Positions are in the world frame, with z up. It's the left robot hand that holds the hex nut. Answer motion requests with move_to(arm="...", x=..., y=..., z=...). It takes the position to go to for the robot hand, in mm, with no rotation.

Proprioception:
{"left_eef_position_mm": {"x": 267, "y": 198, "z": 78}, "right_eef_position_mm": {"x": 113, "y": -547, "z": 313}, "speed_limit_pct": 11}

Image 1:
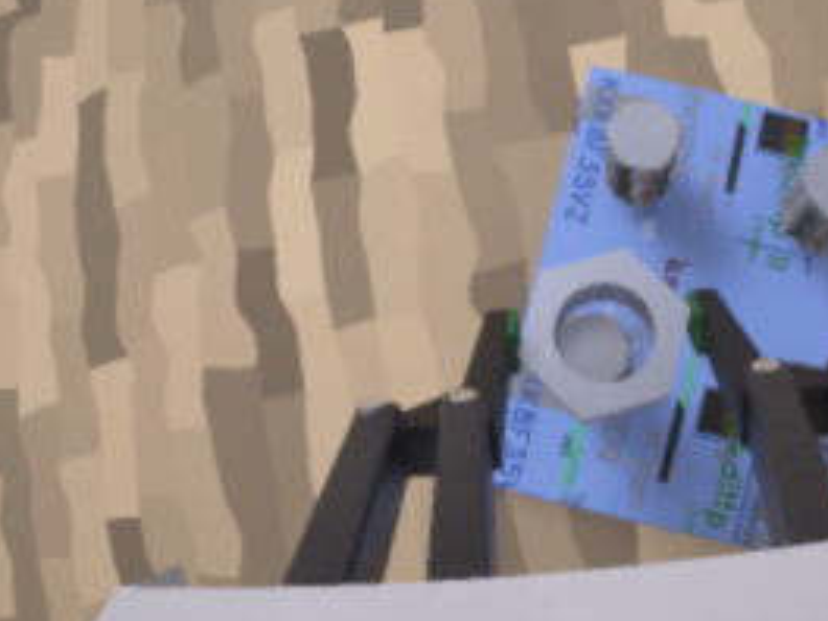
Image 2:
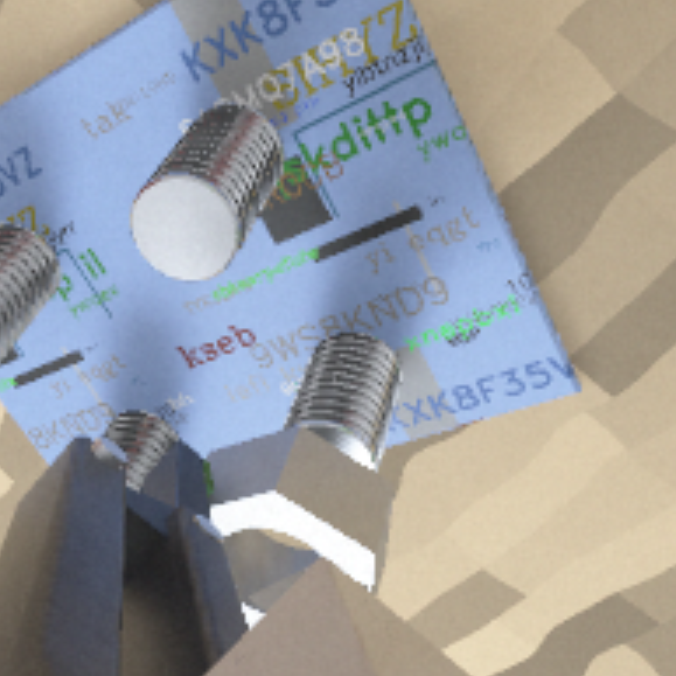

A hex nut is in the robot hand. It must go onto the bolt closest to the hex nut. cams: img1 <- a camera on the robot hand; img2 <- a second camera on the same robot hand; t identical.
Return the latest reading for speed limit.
11%
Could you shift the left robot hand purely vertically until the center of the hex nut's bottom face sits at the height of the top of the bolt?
move_to(arm="left", x=267, y=198, z=62)
